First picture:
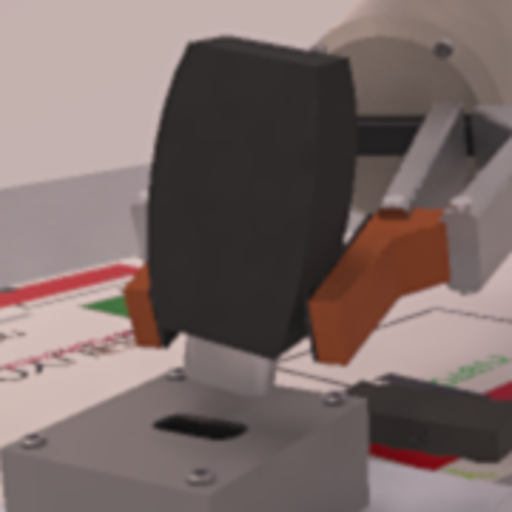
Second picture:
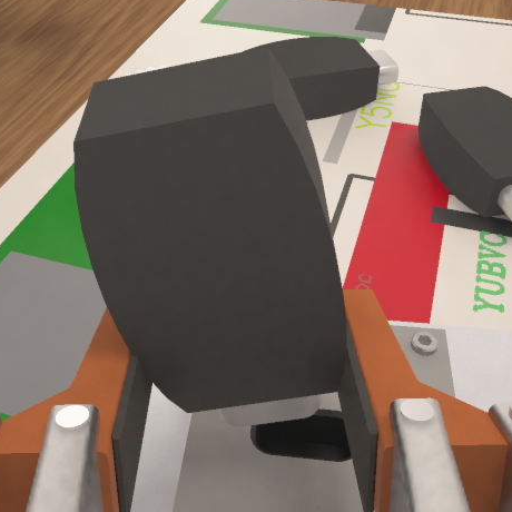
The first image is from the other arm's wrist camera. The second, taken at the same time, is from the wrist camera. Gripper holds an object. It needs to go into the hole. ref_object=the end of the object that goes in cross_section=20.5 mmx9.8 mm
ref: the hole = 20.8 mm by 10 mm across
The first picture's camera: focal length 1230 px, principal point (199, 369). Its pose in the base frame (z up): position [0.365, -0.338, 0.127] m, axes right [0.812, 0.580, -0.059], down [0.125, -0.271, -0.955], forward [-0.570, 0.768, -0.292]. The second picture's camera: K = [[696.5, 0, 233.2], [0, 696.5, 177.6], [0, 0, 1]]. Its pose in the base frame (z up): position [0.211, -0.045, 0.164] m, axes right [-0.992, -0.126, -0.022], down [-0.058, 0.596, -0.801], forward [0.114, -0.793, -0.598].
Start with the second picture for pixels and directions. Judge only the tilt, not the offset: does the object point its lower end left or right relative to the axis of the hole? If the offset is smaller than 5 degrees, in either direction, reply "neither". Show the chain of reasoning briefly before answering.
Lower end at (270, 402)
50 mm back along its center line: (211, 208)
If it were straight, that would be at (274, 206)
The difference has a component of 62.8 px left
At about 6.36 px/mm, that's 62.8 / 6.36 = 9.9 mm
Its upper end leans asin(9.9 / 50) = 11° that way, so its lower end points right
Answer: Right
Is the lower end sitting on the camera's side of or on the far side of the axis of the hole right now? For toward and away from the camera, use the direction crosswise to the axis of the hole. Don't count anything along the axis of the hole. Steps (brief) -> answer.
The second picture: lower end at (270, 402), hole at (305, 432)
The first picture: lower end at (227, 381), hole at (200, 426)
Let g be the gap along the axis, d the offset away from the second picture's camera, and s the offset to the right in the second picture
s ≈ -7.2 mm
In the second picture it looks 4.8 mm out along the axis: 0.55 g + 0.83 d + 0.04 s = 4.8
In the first picture it looks 9.6 mm out along the axis: 0.94 g - 0.27 d + 0.19 s = 9.6
Solving: g = 11.3 mm, d = -1.3 mm
Answer: Camera's side
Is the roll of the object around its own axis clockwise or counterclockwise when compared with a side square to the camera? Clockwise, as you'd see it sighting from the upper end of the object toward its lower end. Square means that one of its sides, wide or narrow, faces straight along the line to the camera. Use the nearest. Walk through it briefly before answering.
Across its lower end, its midline runs from (223, 409) to (319, 395)
Square to the camera, that would run from (223, 417) to (317, 387)
So it's rolled about 12° clockwise
Answer: Clockwise
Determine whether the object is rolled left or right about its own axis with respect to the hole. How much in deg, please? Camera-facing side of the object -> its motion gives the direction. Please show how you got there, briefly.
Across its lower end, its midline runs from (223, 409) to (319, 395)
Matched to the hole, that would run from (223, 403) to (319, 400)
So it's rolled about 8° right
Answer: Right, 8 degrees
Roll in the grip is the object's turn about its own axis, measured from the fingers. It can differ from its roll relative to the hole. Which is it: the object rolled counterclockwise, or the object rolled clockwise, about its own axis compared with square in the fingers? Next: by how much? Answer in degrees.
0 degrees
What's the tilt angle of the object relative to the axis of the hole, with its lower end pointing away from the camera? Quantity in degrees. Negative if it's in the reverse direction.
0
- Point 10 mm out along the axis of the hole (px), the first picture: (197, 384)
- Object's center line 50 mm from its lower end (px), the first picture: (255, 156)
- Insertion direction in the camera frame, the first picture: [0.06, 0.95, 0.29]
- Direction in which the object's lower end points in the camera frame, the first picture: [-0.10, 0.91, 0.40]
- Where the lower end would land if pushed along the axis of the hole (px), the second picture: (270, 435)
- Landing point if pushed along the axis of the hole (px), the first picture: (230, 429)
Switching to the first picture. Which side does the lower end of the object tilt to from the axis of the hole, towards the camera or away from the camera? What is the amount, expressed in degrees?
Away, 7 degrees
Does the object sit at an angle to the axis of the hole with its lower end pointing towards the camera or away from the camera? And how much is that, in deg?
Away, 7 degrees
